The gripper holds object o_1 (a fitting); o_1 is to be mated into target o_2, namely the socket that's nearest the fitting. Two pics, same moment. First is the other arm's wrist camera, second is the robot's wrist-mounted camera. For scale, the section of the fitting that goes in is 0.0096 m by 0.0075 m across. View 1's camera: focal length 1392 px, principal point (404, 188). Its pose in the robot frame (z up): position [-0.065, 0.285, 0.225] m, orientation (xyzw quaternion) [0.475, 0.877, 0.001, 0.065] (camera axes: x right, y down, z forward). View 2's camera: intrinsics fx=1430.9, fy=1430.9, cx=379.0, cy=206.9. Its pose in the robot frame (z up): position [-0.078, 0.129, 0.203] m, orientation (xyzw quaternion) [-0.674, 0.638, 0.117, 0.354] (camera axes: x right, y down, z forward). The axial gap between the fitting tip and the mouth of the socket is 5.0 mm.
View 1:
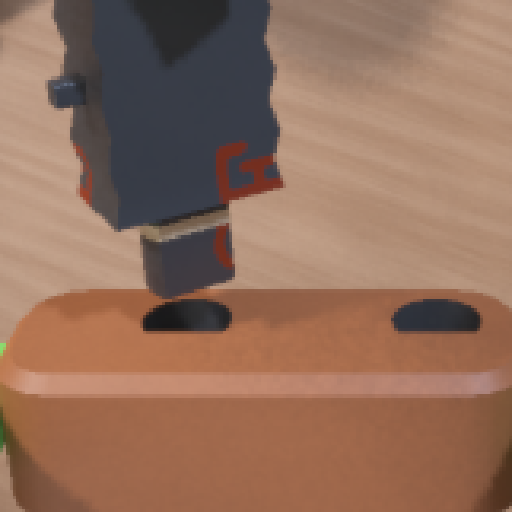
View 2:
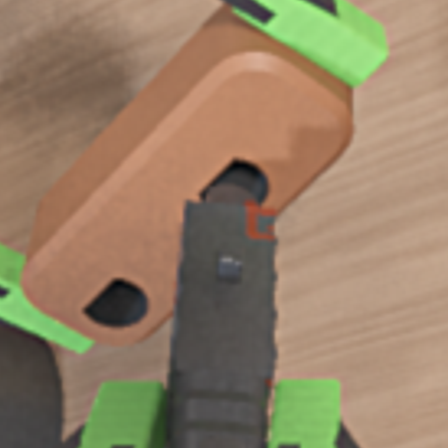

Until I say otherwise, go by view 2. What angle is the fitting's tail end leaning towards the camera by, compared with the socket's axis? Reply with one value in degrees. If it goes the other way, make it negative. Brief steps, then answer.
If it were straight, the fitting would be seen about 39° from end-on
It's seen about 37° from end-on
Its tail end leans 39 - 37 = 2° nearer to the camera, so its leading end points further from the camera
Final answer: 2
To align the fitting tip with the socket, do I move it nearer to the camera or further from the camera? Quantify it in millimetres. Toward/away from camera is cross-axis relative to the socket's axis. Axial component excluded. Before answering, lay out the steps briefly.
View 2: leading end at (225, 212), socket at (233, 187)
View 1: leading end at (190, 280), socket at (187, 319)
Let g be the gap along the axis, d the offset away from view 2's camera, and s the offset to the right in view 2
s ≈ -0.7 mm
In view 2 it looks 3.4 mm out along the axis: 0.61 g + 0.79 d = 3.4
In view 1 it looks 4.2 mm out along the axis: 0.88 g + 0.2 d + 0.43 s = 4.2
Solving: g = 5.0 mm, d = 0.4 mm
Final answer: Nearer, 0.4 mm
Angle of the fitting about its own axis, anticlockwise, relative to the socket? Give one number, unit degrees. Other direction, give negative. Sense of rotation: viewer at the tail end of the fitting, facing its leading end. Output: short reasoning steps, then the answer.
Across its leading end, its midline runs from (198, 209) to (252, 215)
Matched to the socket, that would run from (203, 198) to (247, 226)
So it's rolled about 32° anticlockwise
Final answer: 32
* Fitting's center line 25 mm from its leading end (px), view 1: (166, 57)
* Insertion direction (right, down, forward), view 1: [0.00, 0.92, 0.40]
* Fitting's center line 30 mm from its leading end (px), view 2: (218, 371)
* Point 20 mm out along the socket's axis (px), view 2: (226, 286)
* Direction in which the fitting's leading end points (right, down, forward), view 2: [-0.06, -0.60, 0.80]
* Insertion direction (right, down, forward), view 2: [-0.04, -0.62, 0.78]
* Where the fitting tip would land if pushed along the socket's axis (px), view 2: (227, 188)
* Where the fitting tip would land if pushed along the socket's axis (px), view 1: (193, 321)
